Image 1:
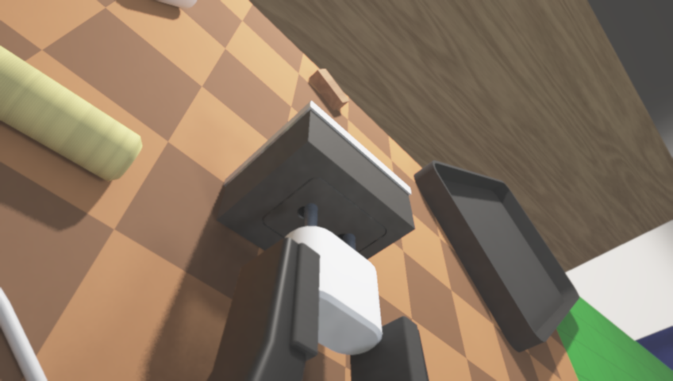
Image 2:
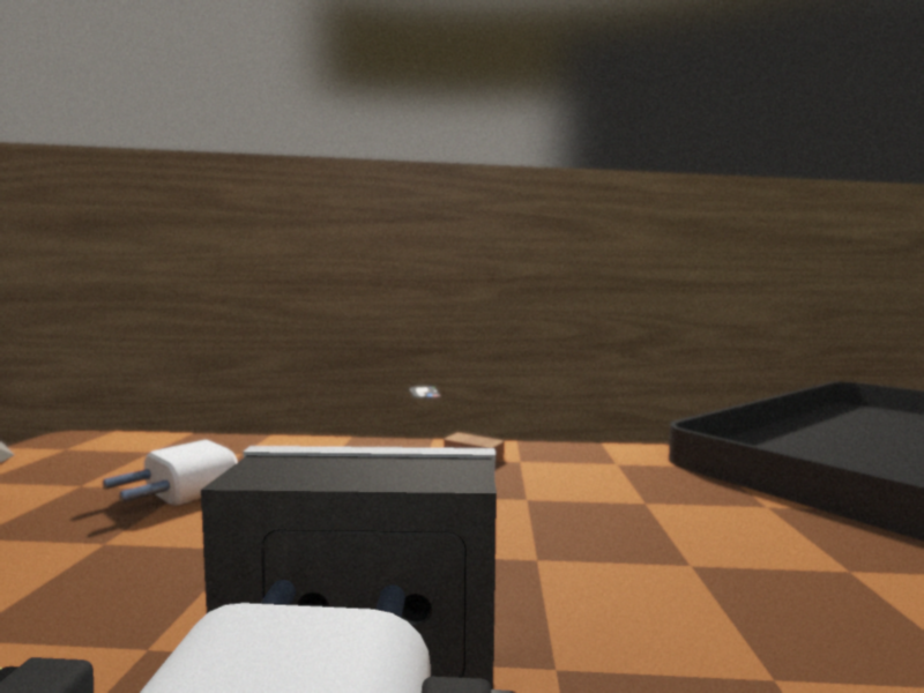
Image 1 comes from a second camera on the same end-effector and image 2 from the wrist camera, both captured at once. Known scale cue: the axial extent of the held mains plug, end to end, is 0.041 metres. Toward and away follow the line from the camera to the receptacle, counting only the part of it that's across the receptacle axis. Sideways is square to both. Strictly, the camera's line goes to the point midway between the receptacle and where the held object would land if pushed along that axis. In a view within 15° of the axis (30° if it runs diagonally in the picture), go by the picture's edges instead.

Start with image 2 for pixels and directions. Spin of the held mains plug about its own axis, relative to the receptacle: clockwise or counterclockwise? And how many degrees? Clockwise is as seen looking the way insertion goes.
Clockwise, 2°
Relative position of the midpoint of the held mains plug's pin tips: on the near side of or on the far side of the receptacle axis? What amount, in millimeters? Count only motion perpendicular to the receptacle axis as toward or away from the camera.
Near side, 4.7 mm
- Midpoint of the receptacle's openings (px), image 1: [324, 226]
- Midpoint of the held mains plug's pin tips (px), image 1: [330, 222]
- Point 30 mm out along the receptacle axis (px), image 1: [323, 294]
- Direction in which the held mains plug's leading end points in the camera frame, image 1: [-0.01, -0.64, 0.77]
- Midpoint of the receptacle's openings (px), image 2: [364, 608]
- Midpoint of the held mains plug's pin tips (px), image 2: [338, 592]
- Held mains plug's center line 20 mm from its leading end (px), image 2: [302, 678]
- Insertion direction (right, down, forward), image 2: [0.01, -0.11, 0.99]
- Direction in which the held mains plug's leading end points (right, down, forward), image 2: [0.01, -0.11, 0.99]
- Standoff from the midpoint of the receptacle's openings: 5.0 mm
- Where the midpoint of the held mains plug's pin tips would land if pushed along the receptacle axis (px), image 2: [345, 576]
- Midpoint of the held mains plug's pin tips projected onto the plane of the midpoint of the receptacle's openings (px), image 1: [330, 212]
